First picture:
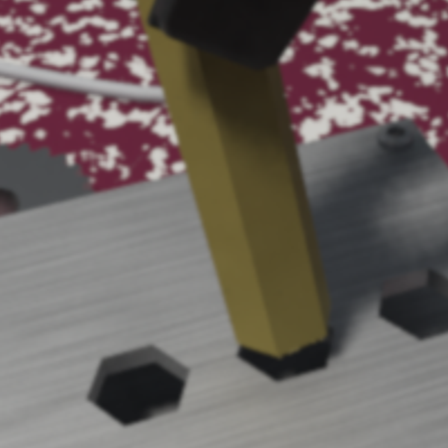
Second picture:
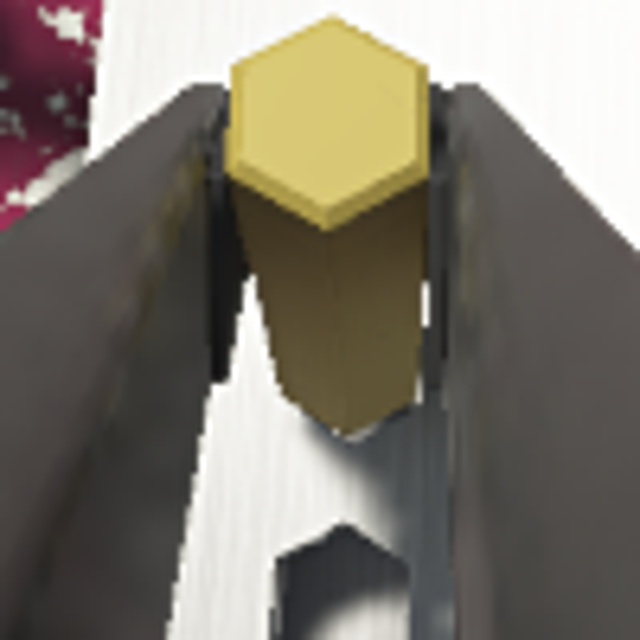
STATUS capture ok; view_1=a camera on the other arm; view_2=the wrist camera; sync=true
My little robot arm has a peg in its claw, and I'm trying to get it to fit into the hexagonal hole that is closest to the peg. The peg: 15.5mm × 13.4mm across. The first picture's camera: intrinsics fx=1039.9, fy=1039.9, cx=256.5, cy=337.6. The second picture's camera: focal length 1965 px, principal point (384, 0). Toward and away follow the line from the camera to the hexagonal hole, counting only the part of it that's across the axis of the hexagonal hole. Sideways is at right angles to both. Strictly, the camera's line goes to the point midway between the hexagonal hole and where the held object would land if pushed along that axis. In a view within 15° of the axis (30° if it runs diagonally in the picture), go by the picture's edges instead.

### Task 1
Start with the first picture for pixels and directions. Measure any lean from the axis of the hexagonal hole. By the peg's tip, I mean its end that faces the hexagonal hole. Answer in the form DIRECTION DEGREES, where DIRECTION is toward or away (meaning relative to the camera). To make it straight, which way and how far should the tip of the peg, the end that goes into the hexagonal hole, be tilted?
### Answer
away 10

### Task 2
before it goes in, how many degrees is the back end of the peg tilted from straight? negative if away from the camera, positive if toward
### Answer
-10°

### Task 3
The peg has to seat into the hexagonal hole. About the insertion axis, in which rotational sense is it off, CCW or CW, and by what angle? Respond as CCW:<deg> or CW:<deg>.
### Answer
CCW:4

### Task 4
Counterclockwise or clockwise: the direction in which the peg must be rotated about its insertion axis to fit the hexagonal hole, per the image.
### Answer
clockwise

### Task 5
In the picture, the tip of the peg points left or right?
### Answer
right

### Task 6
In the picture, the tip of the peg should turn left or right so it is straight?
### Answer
left

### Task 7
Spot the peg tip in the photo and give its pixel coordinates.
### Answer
(285, 328)

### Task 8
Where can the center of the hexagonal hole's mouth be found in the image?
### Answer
(285, 342)

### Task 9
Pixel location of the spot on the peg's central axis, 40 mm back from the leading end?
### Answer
(222, 81)

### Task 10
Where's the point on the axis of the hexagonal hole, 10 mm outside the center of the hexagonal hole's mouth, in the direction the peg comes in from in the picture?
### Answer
(285, 296)

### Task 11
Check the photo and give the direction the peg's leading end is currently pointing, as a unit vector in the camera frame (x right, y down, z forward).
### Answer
[0.21, 0.77, 0.60]

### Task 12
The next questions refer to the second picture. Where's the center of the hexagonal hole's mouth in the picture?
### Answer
(356, 364)

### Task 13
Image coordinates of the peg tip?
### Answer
(349, 360)

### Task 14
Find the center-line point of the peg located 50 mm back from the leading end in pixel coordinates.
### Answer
(336, 201)

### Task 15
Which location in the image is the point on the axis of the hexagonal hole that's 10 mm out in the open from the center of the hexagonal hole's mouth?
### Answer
(330, 350)

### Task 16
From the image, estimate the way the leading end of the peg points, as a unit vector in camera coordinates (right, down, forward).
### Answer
[0.00, 0.41, 0.91]

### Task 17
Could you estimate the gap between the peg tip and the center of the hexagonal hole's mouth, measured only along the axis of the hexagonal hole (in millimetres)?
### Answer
3.1 mm

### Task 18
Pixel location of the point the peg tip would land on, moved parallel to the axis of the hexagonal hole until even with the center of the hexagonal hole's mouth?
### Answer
(357, 364)

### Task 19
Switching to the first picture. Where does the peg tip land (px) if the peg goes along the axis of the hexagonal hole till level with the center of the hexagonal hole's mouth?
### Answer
(285, 341)
